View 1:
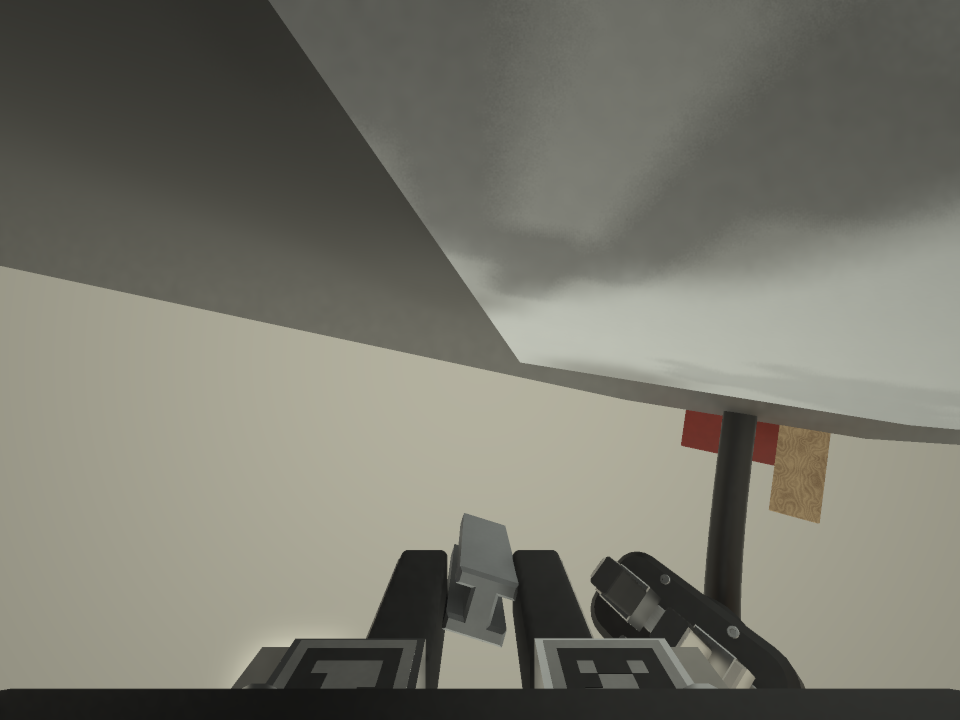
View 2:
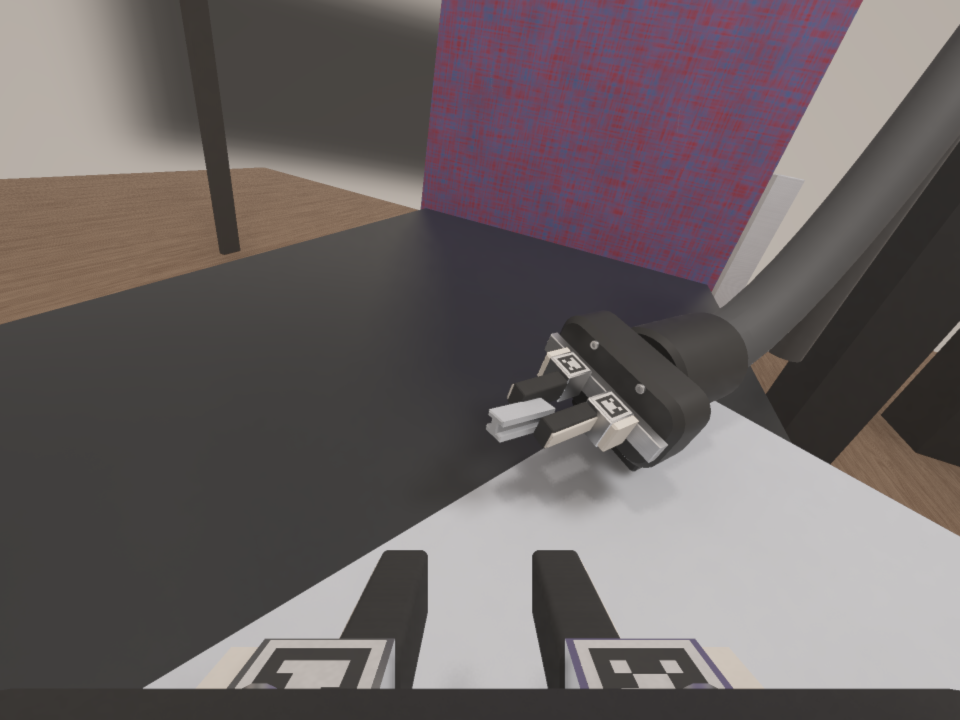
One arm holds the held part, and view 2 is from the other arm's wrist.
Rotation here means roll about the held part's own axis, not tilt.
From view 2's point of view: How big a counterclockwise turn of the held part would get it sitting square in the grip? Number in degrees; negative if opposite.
-17

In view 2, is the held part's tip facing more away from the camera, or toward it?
toward

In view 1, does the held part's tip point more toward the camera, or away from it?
away

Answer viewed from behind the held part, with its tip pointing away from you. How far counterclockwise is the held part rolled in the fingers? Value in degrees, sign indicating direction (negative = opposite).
-17
